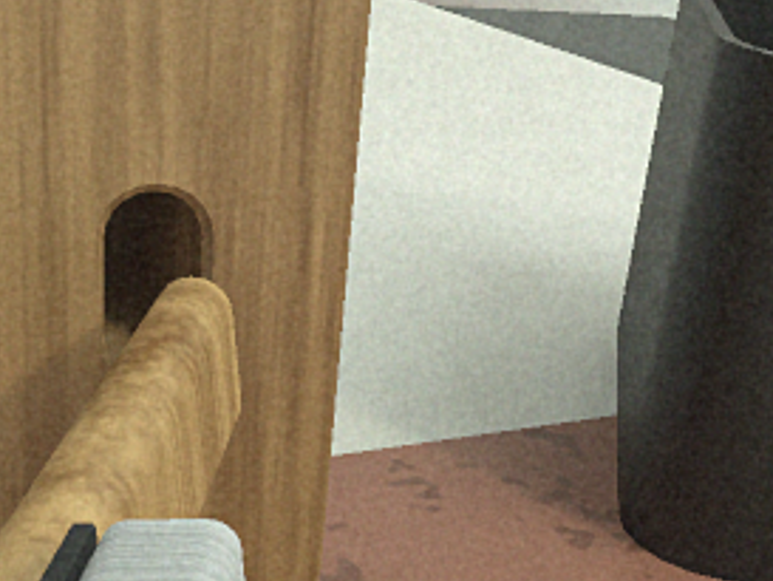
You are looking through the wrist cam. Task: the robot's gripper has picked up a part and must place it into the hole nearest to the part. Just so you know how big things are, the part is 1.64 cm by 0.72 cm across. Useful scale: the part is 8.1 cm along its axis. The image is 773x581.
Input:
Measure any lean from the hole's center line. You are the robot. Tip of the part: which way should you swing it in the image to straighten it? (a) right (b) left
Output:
b
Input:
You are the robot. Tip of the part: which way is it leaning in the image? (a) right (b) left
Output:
a
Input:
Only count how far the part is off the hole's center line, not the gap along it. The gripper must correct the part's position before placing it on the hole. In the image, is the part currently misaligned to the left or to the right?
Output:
To the right
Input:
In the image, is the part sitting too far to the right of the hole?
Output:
Yes
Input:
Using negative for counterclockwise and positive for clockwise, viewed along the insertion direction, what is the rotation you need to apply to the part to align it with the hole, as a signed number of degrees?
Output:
+8°
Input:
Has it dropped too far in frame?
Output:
Yes
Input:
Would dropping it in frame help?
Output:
No
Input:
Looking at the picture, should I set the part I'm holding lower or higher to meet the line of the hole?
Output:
higher
